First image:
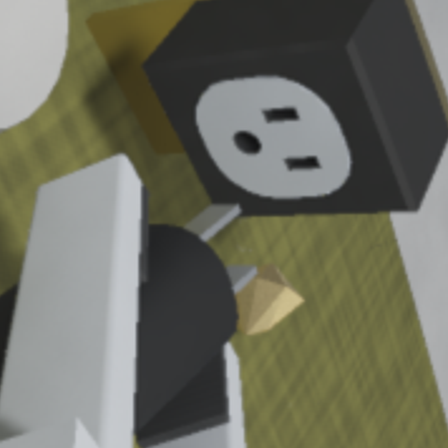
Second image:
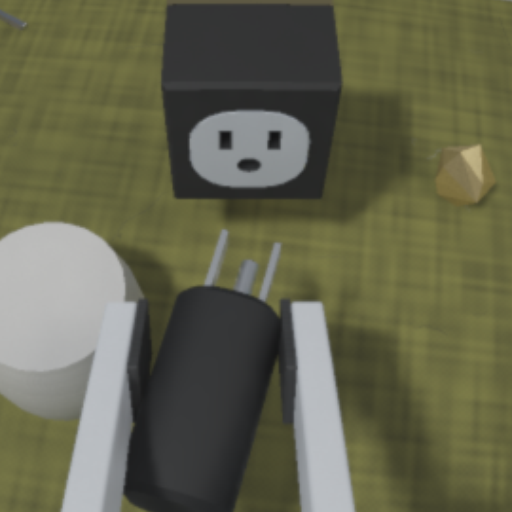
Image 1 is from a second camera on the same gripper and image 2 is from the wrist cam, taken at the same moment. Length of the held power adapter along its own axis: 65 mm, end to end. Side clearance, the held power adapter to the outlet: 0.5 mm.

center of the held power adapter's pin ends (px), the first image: (213, 238)
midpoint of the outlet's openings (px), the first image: (270, 141)
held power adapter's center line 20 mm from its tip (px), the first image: (153, 288)
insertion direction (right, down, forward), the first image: [0.45, -0.65, 0.62]
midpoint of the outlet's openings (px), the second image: (249, 152)
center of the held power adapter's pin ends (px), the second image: (251, 252)
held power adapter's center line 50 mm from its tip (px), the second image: (191, 447)
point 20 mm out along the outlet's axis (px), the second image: (250, 216)
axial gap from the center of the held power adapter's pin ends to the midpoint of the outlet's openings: 3.07 cm
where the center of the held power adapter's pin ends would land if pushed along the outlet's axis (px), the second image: (249, 150)
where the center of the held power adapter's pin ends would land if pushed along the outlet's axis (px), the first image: (274, 140)
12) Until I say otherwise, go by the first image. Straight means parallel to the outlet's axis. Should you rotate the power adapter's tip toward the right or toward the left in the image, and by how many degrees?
Toward the left, 12°
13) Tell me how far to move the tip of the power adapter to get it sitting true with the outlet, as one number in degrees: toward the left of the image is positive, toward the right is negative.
12°
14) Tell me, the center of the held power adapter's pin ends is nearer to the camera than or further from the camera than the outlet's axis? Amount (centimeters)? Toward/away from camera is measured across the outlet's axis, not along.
nearer, 0.06 cm
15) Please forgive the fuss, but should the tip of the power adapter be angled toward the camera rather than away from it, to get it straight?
Yes
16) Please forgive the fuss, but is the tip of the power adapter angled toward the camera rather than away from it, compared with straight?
No
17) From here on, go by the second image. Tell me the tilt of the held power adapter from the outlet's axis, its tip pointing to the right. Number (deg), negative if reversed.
16
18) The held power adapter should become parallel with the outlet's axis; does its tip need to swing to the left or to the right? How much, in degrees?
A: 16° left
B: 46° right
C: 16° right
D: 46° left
A
